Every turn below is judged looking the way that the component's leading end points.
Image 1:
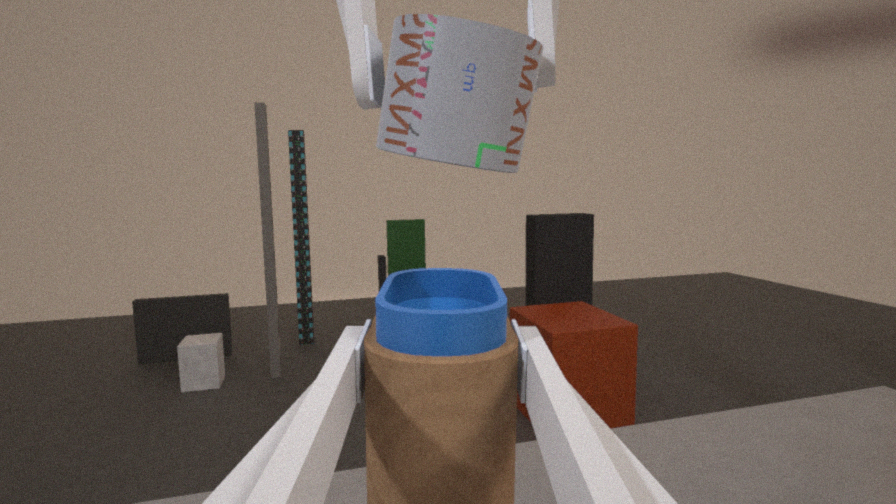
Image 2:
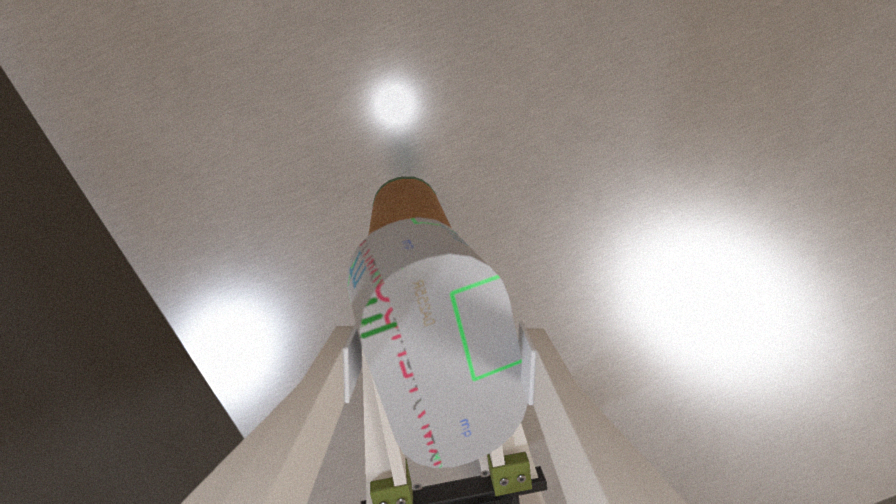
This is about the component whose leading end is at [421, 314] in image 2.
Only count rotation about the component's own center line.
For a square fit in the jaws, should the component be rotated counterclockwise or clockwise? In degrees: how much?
15° clockwise
